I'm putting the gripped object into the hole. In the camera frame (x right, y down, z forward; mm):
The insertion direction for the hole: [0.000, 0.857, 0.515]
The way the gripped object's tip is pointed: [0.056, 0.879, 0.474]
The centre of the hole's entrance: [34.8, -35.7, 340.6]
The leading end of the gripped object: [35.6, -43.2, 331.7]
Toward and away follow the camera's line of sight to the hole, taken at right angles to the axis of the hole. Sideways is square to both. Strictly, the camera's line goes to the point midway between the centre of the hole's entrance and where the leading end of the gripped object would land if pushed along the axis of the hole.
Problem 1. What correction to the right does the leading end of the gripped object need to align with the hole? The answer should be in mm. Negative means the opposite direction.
-1

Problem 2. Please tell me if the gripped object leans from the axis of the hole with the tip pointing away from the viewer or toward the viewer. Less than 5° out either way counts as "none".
none

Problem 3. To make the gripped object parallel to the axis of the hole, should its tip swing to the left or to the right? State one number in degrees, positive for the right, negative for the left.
-3

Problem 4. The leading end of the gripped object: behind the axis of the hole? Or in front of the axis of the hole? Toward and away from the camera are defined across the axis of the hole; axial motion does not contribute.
In front
